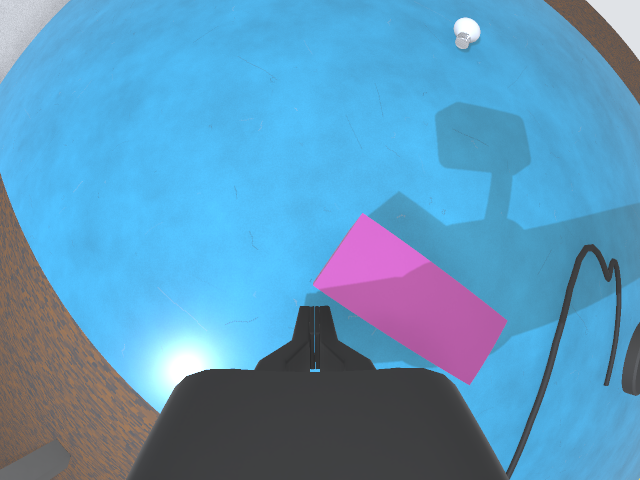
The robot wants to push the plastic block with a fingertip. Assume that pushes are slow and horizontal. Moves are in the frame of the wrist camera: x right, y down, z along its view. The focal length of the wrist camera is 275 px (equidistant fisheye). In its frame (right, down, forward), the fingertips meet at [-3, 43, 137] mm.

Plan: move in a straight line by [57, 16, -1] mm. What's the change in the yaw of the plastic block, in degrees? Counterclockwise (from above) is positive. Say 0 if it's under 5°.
10
